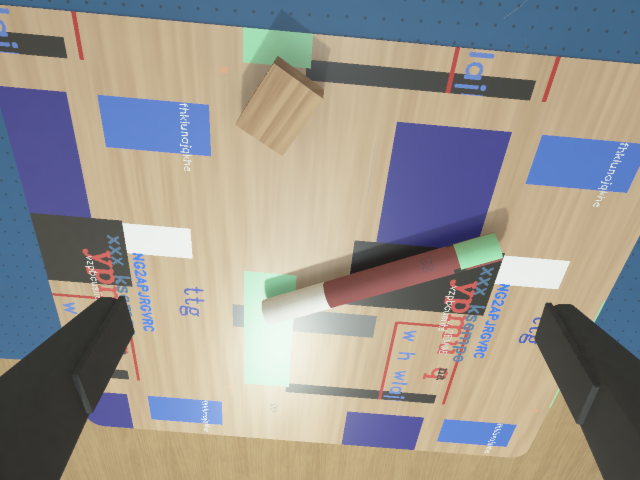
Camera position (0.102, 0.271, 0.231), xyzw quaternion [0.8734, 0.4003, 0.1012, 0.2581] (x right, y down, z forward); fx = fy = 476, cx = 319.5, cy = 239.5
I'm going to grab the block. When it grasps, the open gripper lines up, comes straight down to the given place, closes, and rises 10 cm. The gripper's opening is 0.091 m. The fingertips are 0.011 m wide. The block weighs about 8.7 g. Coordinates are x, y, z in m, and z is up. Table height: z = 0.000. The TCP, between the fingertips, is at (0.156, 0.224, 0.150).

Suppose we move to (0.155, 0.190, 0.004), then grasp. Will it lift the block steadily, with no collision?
No

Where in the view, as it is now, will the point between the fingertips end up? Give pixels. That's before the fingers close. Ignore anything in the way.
(281, 156)

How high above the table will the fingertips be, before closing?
0.004 m

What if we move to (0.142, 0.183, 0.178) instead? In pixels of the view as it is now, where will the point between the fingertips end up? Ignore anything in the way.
(122, 477)

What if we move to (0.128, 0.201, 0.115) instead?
(204, 216)

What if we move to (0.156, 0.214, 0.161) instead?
(293, 376)

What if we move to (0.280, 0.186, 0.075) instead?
(440, 401)
